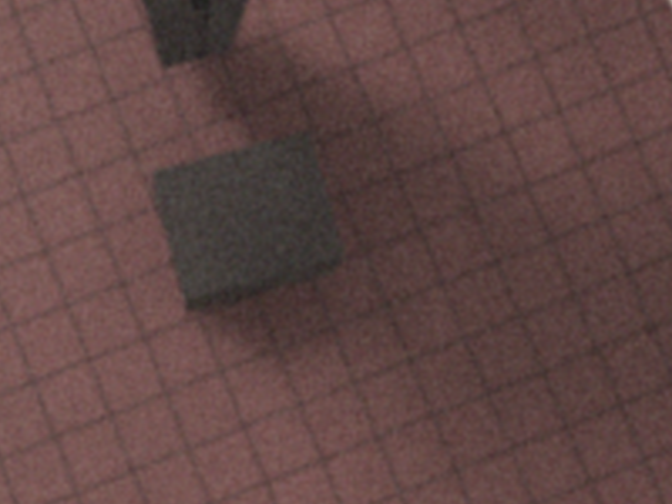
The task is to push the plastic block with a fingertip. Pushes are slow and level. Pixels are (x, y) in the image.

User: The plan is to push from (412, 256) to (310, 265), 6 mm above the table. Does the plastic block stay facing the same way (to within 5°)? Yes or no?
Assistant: No
